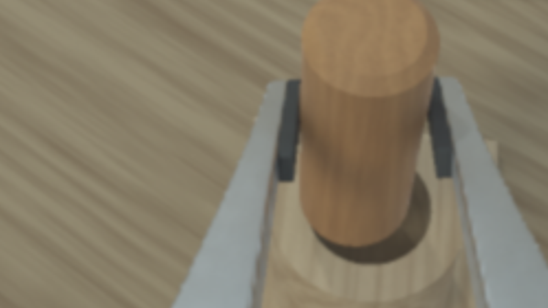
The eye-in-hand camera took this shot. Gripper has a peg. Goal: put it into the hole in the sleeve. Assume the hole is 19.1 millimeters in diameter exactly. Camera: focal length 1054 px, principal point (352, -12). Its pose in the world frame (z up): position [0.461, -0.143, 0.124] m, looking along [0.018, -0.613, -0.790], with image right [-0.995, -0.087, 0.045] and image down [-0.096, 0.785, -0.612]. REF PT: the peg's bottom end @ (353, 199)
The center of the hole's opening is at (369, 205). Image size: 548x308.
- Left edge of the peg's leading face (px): (311, 194)
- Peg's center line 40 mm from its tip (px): (369, 48)
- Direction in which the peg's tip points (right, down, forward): [-0.05, 0.61, 0.79]
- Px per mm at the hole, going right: 6.6
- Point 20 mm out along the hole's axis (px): (377, 140)
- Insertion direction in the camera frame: [-0.04, 0.61, 0.79]
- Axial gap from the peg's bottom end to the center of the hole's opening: 2.7 mm
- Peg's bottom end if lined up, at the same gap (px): (370, 197)
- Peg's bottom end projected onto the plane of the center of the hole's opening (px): (353, 207)

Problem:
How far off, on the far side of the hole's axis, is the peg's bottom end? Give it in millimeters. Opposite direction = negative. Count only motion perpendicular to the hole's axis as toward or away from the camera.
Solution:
-0.6

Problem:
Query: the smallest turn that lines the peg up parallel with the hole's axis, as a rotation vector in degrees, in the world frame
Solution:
[0, 0, 0]

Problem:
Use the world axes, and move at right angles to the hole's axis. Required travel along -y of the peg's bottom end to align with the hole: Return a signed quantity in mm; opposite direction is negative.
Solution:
0.5

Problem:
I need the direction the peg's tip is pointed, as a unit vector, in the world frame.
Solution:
[0.00, 0.00, -1.00]
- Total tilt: 0°
